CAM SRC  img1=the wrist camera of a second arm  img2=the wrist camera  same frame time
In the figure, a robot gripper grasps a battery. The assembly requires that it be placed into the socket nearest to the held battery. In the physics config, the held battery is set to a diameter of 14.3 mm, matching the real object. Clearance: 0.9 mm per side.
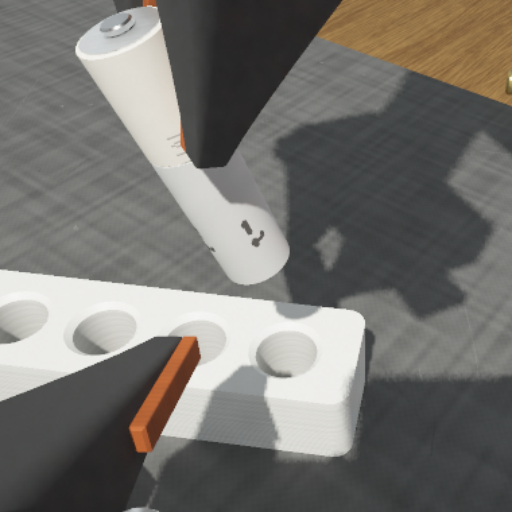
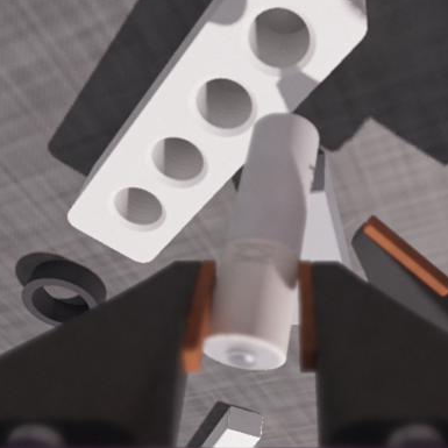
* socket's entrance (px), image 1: (285, 349)
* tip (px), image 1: (258, 259)
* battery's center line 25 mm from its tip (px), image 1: (201, 165)
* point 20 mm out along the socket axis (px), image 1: (277, 296)
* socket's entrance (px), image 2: (278, 41)
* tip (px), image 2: (285, 135)
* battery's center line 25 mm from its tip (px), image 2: (266, 232)
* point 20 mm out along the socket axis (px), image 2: (271, 78)
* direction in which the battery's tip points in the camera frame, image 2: [0.14, -0.84, 0.52]
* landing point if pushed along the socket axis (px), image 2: (295, 58)
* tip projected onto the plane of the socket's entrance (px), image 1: (277, 367)
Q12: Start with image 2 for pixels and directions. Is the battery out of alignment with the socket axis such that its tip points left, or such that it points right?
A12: right
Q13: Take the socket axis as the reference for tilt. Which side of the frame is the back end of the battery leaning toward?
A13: Left
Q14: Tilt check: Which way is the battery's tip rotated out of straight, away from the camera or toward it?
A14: The tip is rotated 16° toward the camera.
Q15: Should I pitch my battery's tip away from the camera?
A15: Yes.
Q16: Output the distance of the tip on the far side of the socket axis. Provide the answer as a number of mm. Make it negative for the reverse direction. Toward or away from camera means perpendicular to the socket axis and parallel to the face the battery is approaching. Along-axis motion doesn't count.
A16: 3.6
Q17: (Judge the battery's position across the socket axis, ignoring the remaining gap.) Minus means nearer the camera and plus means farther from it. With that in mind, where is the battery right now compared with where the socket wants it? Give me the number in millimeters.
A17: +3.6 mm
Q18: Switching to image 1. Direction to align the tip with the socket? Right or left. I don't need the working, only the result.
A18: right
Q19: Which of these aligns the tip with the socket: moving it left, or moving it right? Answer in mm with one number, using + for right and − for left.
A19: 2.8
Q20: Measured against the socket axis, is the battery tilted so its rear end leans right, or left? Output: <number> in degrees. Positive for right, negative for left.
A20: -16
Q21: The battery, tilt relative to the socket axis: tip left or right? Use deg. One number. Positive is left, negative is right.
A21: -16
